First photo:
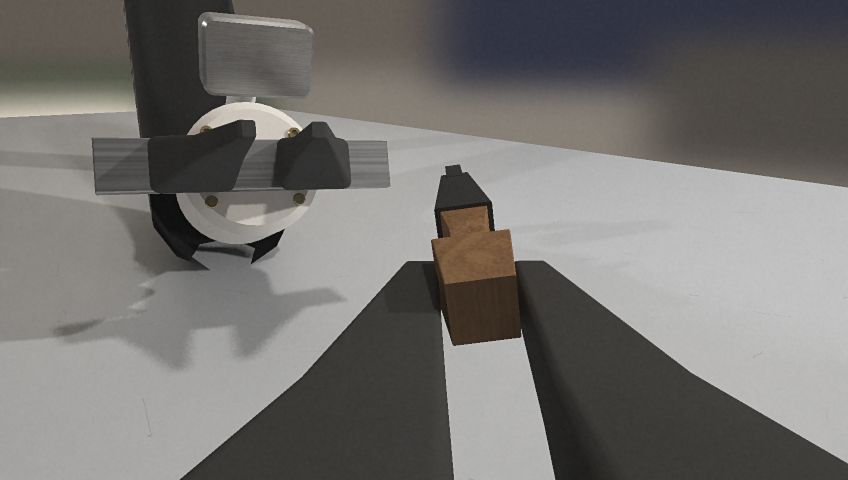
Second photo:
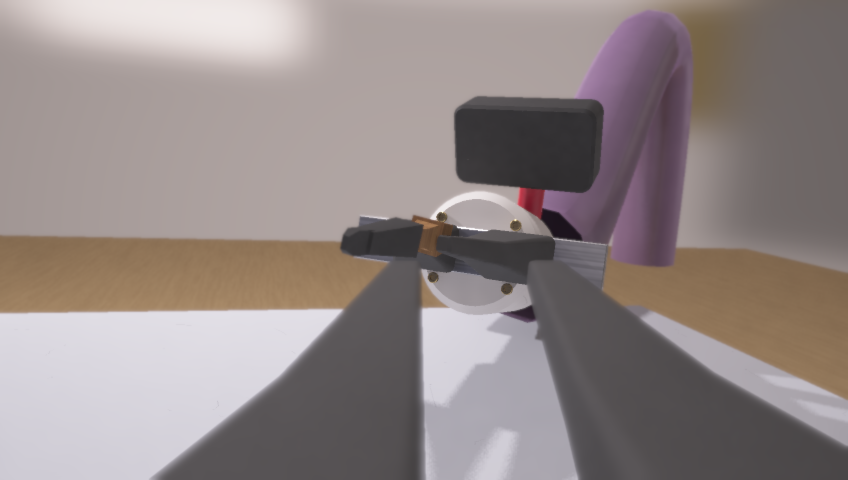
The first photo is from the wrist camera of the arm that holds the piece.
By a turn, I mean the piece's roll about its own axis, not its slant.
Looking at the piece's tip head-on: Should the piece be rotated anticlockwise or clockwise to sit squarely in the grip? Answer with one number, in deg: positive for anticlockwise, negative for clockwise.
8
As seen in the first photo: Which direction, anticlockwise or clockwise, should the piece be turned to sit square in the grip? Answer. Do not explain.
Clockwise
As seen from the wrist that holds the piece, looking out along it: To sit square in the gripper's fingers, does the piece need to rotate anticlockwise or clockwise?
Clockwise
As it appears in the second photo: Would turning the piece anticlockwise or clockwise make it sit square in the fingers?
Anticlockwise
